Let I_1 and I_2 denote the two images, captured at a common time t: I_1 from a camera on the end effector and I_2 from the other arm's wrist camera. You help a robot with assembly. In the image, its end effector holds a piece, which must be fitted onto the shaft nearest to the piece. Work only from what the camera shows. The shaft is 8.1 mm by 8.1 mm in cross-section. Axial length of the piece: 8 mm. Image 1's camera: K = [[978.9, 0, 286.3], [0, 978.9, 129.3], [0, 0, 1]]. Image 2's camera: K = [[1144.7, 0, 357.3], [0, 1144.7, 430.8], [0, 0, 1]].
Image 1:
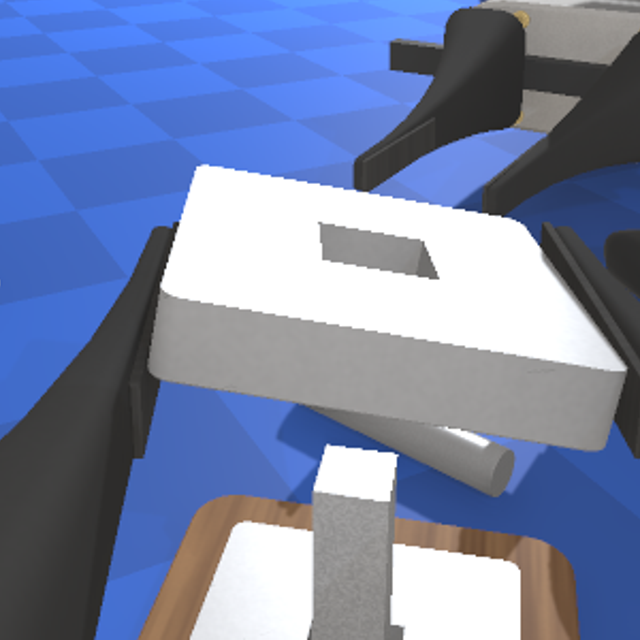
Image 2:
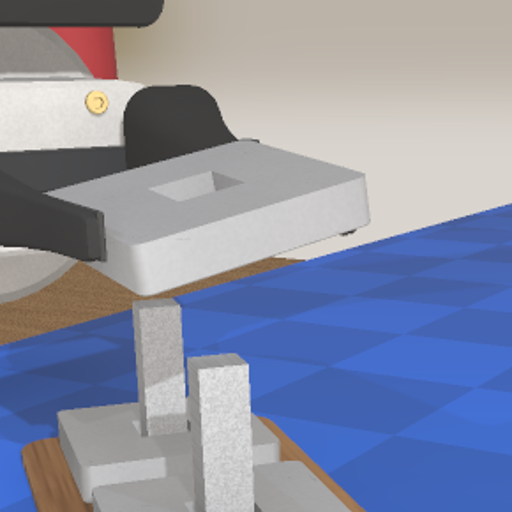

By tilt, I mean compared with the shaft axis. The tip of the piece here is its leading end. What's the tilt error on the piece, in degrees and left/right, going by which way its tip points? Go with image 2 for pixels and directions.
7° right
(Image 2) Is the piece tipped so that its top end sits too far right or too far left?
left
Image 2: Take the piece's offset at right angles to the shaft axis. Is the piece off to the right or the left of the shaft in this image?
The left
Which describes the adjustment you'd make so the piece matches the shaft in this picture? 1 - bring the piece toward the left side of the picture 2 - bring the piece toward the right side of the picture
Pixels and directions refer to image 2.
2
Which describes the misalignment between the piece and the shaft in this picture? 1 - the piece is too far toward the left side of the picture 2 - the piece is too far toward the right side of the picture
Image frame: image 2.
1
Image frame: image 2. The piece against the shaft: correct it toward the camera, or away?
toward the camera
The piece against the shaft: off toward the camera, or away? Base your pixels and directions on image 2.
away
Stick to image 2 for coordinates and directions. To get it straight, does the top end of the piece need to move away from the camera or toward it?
Away
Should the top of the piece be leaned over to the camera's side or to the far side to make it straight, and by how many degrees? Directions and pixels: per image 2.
To the far side, 9 degrees.
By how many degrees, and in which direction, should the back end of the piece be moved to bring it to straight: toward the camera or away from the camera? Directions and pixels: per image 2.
9°, away from the camera
